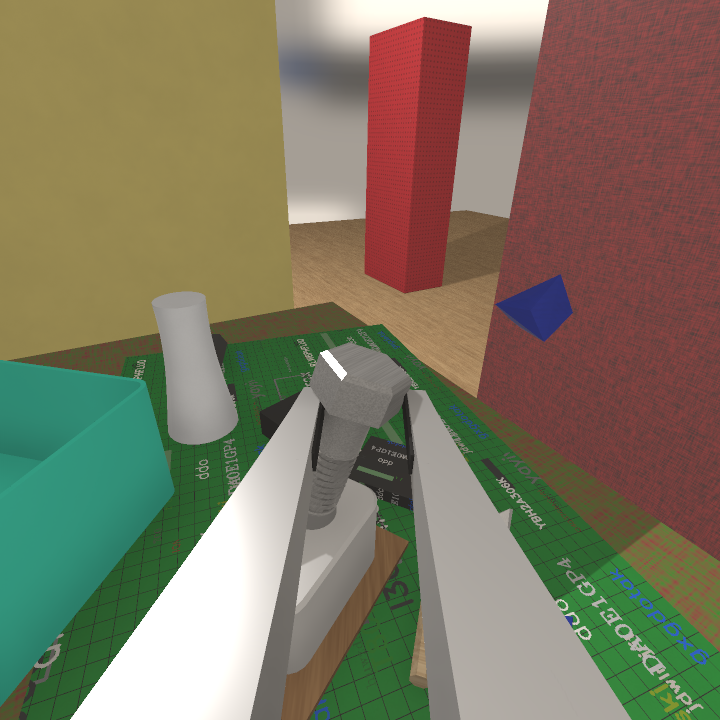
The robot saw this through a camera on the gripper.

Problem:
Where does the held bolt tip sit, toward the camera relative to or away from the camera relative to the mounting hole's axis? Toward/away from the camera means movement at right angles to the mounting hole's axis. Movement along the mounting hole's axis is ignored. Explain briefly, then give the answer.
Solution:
Bottom at (314, 499), mounting hole at (313, 510)
Gap along the axis ≈ 8.8 mm
Pushed straight in, it lands at (315, 513)
Its miss has a component of 3.1 px toward the camera
Scale that way ≈ 1.8 px/mm
Offset = 3.1 / 1.8 = 1.7 mm
=> Toward

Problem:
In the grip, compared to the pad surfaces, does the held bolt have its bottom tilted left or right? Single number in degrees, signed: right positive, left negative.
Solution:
-18
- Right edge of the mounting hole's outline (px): (336, 508)
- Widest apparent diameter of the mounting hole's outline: 46 px
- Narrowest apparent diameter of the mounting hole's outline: 36 px
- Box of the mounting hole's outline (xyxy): [290, 493, 336, 529]
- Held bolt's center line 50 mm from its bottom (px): (352, 405)
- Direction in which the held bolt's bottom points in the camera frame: [-0.33, 0.86, 0.40]
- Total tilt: 19 degrees
